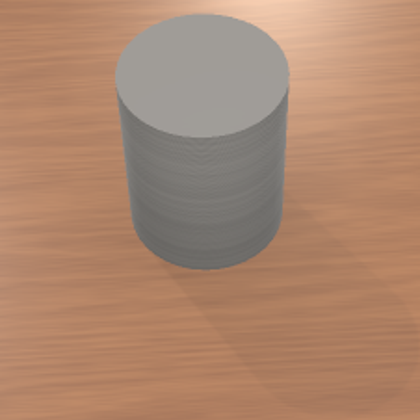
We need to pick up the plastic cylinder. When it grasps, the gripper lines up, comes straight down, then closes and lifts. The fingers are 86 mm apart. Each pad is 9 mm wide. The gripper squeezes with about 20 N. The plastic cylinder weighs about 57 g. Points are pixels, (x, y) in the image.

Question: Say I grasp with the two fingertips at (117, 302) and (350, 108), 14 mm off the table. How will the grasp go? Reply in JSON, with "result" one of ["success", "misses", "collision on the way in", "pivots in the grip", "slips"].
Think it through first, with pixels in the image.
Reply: Way in: clear.
The fingers overlap it by 37 mm from their tips.
Width at the pads: 36 mm
Once gripped, the pads press on it about 20° from head-on.
Weight: about 57 g
Center of mass: (204, 145), 12 mm horizontally from the middle of where it's gripped
The pads can hold that.
Answer: {"result": "success"}
